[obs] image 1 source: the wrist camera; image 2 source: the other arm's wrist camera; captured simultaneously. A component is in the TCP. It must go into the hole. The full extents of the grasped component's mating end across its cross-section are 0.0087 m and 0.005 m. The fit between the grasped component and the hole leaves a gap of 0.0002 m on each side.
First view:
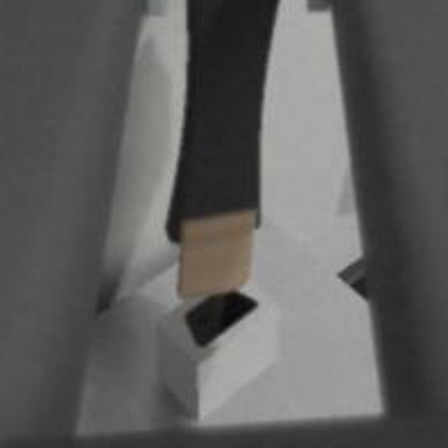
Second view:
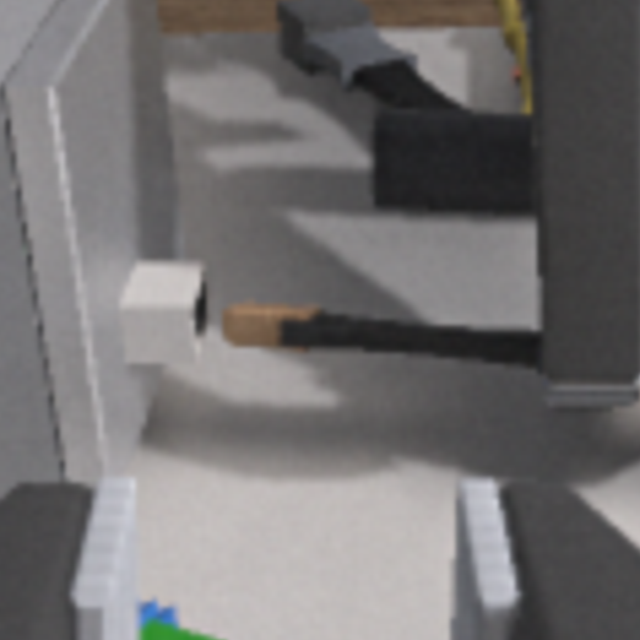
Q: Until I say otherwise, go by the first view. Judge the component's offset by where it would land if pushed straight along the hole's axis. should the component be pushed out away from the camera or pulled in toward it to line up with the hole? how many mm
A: pulled in toward the camera, 1.3 mm

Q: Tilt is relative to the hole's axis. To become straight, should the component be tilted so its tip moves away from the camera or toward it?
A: It should be tilted so its tip moves away from the camera.

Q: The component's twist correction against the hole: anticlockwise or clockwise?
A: The twist correction is anticlockwise.

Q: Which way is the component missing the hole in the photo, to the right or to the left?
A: It's missing it to the left.

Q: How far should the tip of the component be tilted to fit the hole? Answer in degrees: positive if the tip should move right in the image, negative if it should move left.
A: +4°

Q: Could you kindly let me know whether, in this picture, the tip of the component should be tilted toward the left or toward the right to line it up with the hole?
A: The tip should be tilted toward the right.
